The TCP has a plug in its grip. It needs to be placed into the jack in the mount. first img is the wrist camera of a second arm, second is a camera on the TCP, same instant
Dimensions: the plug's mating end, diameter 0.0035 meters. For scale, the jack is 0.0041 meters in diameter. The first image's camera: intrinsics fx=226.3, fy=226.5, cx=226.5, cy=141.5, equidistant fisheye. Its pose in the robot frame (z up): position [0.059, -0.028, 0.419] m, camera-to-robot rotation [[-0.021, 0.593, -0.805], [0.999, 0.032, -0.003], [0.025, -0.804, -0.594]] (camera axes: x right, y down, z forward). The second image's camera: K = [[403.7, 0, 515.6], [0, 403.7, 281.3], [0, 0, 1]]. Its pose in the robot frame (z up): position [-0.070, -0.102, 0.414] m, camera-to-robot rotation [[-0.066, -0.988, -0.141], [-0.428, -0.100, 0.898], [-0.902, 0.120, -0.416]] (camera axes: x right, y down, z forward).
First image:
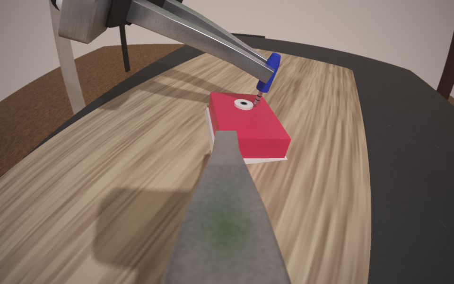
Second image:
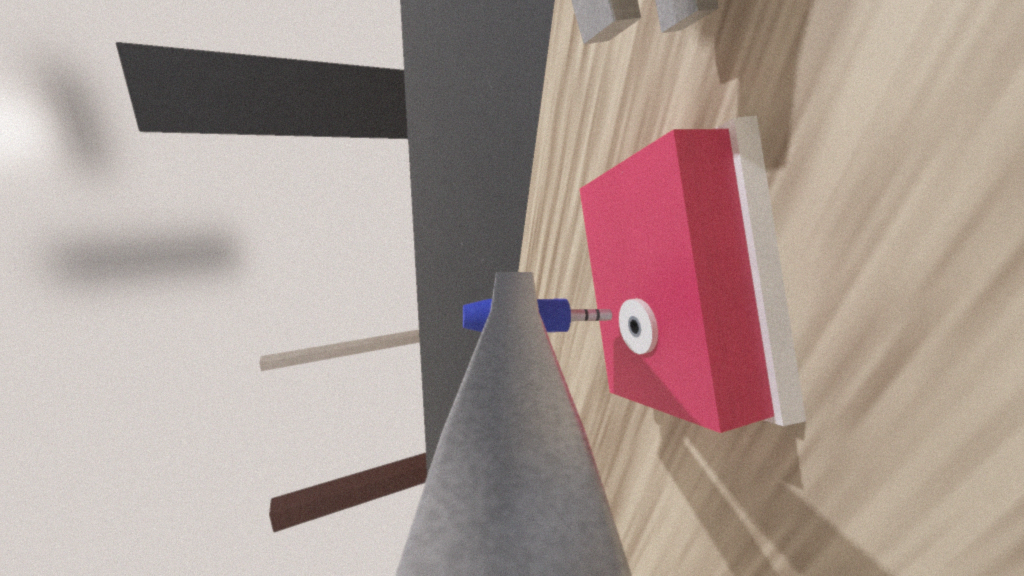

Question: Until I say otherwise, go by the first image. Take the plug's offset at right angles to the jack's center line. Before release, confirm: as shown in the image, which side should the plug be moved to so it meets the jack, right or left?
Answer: Left

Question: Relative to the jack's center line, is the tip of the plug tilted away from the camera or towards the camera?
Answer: away

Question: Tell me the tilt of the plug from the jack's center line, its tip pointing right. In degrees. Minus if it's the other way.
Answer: -9

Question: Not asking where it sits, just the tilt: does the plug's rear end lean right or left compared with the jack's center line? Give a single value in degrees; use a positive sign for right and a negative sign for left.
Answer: 9
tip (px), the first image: [255, 104]
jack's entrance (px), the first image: [243, 103]
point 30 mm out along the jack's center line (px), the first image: [250, 67]
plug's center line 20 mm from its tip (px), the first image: [265, 82]
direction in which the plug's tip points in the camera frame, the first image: [-0.27, 0.71, 0.65]
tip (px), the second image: [611, 314]
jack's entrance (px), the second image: [634, 326]
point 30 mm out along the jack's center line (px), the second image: [534, 345]
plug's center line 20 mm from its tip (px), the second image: [545, 315]
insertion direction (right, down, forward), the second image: [0.94, -0.13, 0.31]
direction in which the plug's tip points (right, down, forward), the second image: [0.98, 0.00, 0.19]
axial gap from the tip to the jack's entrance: 1.6 mm
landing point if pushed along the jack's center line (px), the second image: [615, 313]
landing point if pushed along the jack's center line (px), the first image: [255, 106]

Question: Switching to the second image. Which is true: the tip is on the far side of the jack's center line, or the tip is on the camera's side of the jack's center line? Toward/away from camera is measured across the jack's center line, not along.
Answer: far side

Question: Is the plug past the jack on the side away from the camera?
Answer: Yes

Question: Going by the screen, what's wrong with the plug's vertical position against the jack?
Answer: It's high

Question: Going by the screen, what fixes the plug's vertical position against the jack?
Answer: Bring it lower
